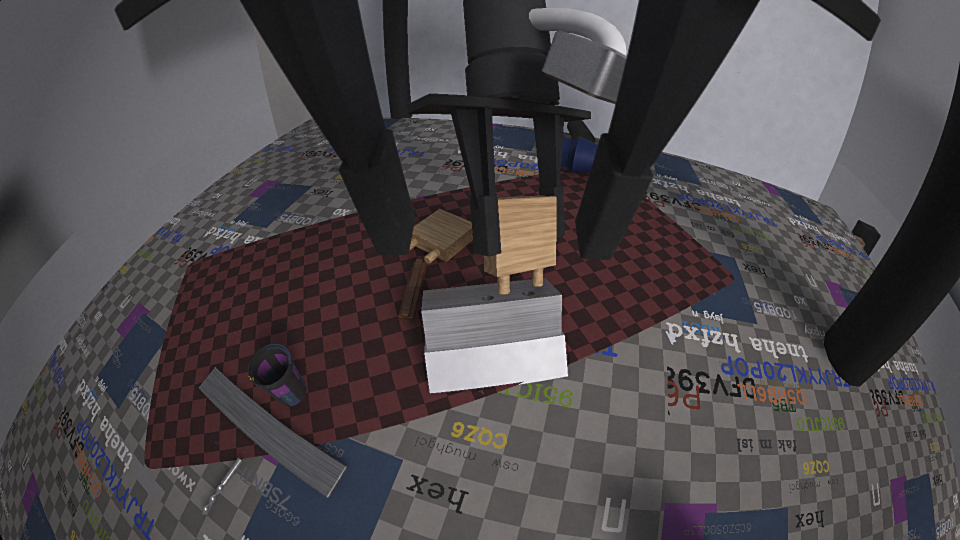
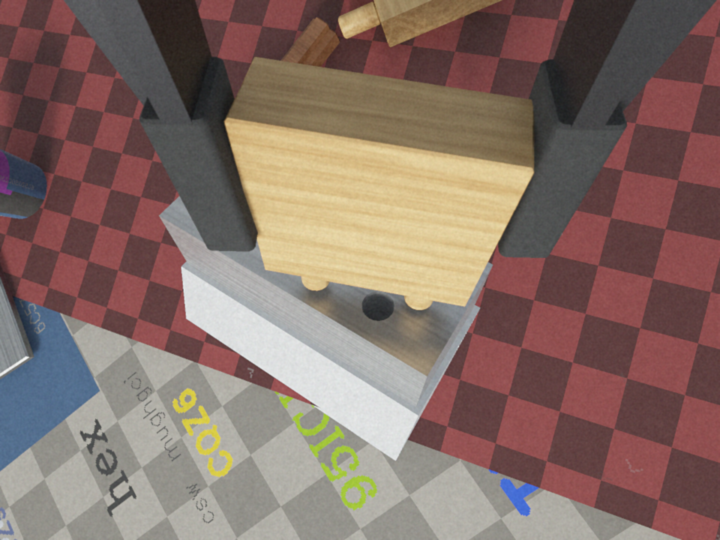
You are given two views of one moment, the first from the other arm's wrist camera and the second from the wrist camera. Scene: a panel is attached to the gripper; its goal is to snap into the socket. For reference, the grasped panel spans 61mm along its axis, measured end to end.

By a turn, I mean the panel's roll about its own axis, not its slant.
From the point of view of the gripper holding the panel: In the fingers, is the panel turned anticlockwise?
No

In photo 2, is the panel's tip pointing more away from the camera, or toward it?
Away

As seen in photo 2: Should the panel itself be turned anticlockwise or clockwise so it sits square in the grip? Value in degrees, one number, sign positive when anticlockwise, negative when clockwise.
9

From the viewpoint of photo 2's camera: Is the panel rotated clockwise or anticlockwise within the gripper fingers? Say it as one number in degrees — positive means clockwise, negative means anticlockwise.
9
